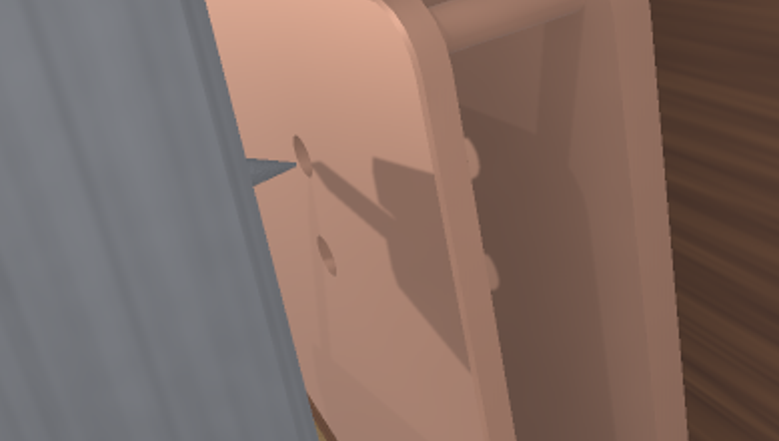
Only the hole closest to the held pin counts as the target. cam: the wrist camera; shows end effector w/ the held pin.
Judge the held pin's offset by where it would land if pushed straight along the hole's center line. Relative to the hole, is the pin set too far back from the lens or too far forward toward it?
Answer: Too far forward toward the lens, 2 mm.

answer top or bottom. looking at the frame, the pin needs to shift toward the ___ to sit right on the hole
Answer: top

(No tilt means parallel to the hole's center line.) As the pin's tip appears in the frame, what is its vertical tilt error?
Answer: Tip tilted down

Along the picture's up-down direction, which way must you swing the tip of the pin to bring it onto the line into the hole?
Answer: Upward
